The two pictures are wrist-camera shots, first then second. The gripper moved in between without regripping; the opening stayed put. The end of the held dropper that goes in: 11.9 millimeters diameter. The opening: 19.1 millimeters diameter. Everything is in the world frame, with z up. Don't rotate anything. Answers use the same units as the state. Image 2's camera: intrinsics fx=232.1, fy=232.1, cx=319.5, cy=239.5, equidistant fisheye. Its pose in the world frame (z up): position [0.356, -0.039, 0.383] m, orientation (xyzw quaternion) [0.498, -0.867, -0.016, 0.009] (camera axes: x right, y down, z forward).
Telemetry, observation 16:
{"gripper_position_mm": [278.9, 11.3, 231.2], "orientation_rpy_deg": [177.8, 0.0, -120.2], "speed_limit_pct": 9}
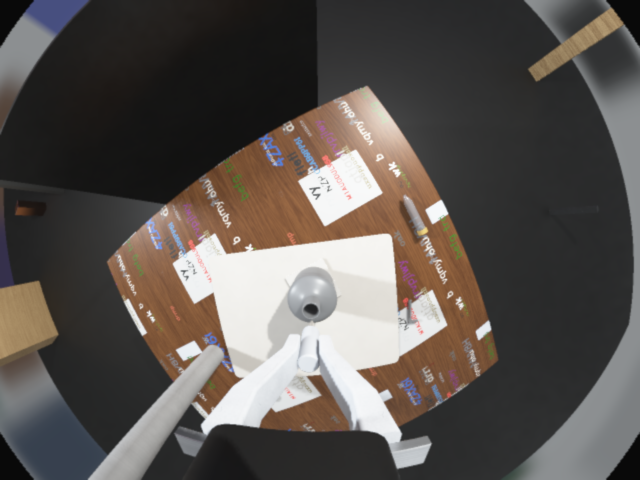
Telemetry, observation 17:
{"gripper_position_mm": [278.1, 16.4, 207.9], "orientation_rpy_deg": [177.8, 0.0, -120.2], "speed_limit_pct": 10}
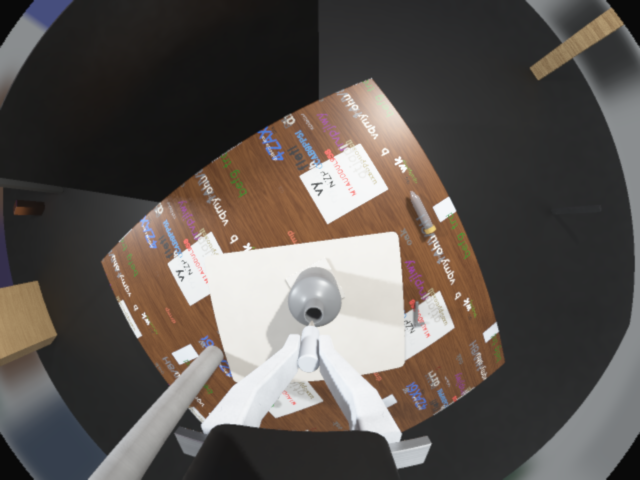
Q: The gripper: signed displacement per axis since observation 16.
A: [-0.8, 5.1, -23.3]
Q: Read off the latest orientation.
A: [177.8, 0.0, -120.2]
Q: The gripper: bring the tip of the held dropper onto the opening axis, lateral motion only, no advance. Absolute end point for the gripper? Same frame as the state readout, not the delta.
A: [279.9, 13.3, 207.9]
